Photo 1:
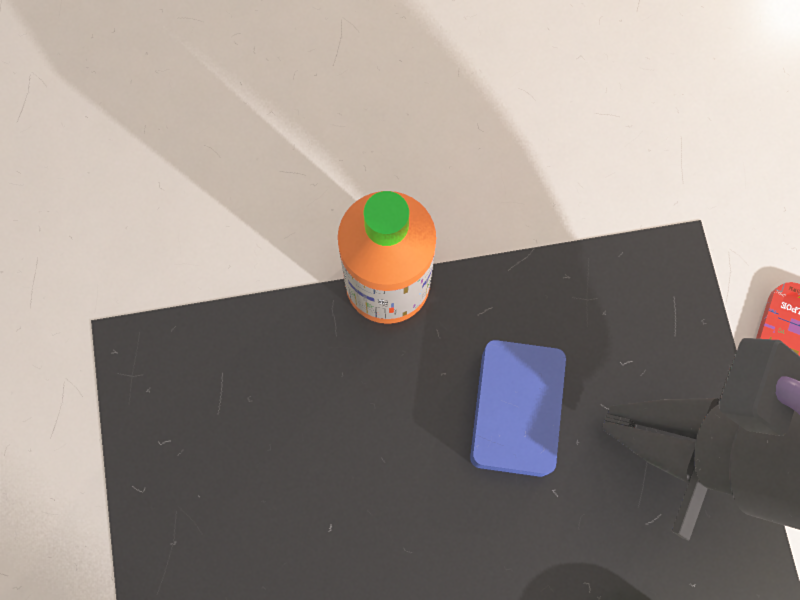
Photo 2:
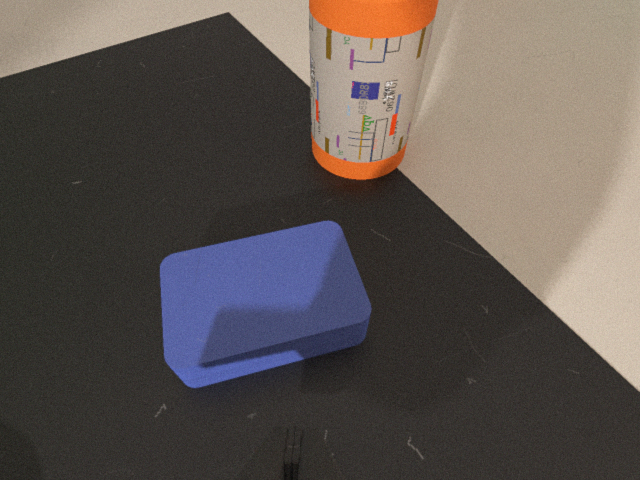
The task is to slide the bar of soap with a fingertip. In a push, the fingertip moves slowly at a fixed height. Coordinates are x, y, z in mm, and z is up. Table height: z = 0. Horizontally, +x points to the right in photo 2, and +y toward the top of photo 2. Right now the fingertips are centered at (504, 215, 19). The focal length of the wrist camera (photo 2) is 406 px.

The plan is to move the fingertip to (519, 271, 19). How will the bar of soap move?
It slides, and turns counterclockwise by about 20° (seen from above).
